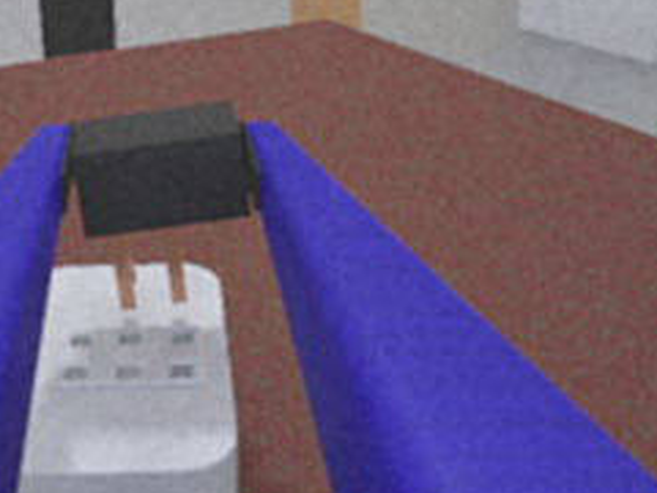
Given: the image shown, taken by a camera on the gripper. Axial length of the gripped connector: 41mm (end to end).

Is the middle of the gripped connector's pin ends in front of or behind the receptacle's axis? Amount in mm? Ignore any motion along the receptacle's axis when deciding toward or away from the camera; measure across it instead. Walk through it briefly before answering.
Bottom at [178, 286], receptacle at [130, 353]
Gap along the axis ≈ 9.1 mm
Pushed straight in, it lands at [179, 318]
Its miss has a component of 32.3 px away from the viewer
Scale that way ≈ 2.53 px/mm
Offset = 32.3 / 2.53 = 12.8 mm
=> 12.8 mm behind

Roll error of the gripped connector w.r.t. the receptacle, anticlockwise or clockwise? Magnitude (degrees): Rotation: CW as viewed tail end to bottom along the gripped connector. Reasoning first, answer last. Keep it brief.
Across its bottom, its midline runs from [122, 294] to [235, 278]
Matched to the receptacle, that would run from [122, 293] to [235, 279]
So it's rolled about 2° anticlockwise
=> 2° anticlockwise

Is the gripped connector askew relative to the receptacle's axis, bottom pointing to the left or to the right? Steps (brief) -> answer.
Bottom at [178, 286]
30 mm back along its center line: [161, 171]
If it were straight, that would be at [175, 173]
The difference has a component of 13.7 px to the left
At about 4.34 px/mm, that's 13.7 / 4.34 = 3.2 mm
Its tail end leans asin(3.2 / 30) = 6° that way, so its bottom points to the right
=> Right
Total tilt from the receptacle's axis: 7°
